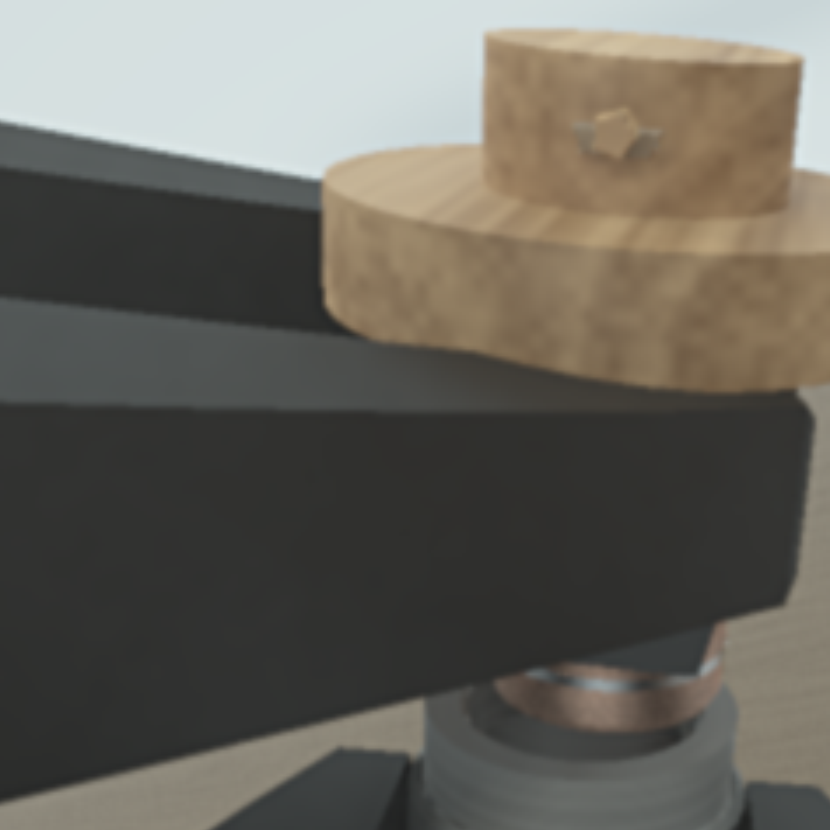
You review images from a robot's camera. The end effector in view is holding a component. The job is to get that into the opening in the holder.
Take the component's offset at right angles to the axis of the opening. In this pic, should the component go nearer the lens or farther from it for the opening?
Farther

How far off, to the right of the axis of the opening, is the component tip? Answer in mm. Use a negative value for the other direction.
2.0

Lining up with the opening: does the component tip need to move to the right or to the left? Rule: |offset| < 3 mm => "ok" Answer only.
ok

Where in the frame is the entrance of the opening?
x=582, y=701

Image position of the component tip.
x=604, y=679

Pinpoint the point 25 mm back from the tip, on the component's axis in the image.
x=620, y=425

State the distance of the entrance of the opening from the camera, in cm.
15.0 cm

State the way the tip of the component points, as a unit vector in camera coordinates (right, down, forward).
[-0.07, 0.90, 0.43]

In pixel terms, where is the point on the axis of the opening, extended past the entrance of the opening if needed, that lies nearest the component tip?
x=584, y=672

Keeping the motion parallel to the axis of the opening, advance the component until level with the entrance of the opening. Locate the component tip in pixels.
x=602, y=708

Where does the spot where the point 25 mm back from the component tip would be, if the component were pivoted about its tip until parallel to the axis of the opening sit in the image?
x=621, y=425
